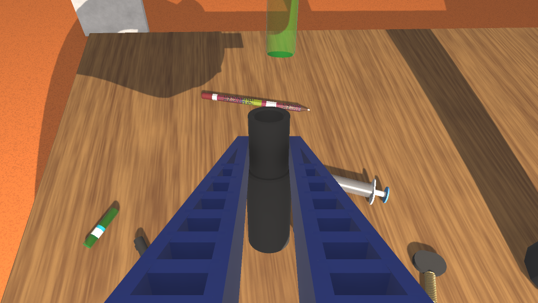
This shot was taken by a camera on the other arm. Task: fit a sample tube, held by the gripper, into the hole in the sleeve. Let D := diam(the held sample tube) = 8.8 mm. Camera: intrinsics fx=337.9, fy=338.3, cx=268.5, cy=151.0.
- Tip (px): (280, 54)
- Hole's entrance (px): (268, 115)
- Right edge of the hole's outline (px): (284, 115)
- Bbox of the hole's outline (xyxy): [253, 108, 284, 121]
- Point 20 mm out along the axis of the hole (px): (268, 51)
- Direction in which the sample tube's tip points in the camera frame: [-0.03, 0.87, 0.49]
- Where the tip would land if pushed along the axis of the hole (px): (279, 110)
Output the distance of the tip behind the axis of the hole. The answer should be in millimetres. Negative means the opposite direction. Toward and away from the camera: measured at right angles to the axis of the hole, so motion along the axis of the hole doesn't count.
3.3
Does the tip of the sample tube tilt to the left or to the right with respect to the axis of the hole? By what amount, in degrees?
Left, 1.7 deg
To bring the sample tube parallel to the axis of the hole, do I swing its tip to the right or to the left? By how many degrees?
Right, 1.7 deg
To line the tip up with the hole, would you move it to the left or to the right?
Left
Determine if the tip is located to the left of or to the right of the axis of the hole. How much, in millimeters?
Right, 3.3 mm
